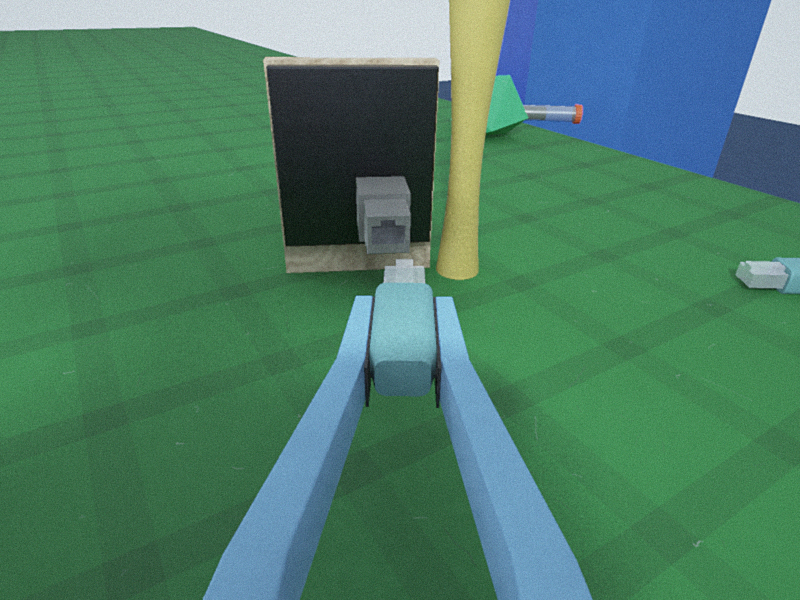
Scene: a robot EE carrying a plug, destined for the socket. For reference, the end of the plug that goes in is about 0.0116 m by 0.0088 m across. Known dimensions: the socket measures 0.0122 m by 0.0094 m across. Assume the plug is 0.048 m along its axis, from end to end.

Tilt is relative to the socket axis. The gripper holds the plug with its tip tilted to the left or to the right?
The tip is tilted to the right.
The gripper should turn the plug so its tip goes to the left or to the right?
So the tip goes to the left.
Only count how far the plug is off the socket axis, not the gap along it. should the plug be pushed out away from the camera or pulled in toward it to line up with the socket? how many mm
pushed out away from the camera, 2.2 mm
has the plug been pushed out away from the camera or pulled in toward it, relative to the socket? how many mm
pulled in toward the camera, 2.2 mm
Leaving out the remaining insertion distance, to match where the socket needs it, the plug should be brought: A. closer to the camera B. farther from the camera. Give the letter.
B
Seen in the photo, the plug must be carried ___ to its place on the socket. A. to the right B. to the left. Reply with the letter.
B
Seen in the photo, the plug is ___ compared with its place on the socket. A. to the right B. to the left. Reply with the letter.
A
